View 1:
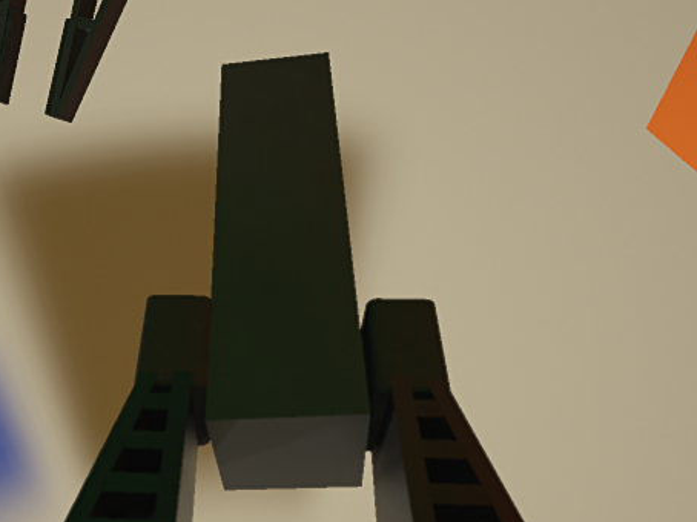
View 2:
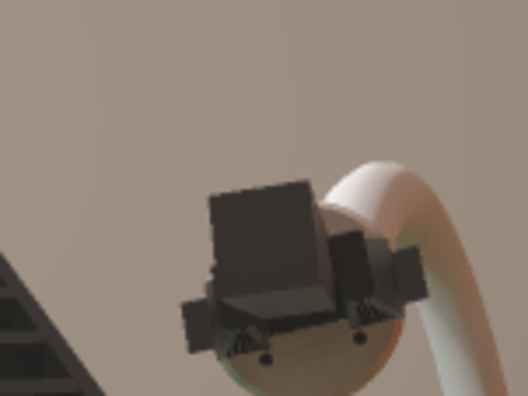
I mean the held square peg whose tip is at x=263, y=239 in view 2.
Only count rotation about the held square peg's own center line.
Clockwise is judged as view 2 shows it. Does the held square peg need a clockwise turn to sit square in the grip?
no

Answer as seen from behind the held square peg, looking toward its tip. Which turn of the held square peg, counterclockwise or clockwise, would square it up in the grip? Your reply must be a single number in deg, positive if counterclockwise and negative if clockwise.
-6

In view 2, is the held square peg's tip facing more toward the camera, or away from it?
toward

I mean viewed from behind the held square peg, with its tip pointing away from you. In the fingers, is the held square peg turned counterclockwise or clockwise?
counterclockwise

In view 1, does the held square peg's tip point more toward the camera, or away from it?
away
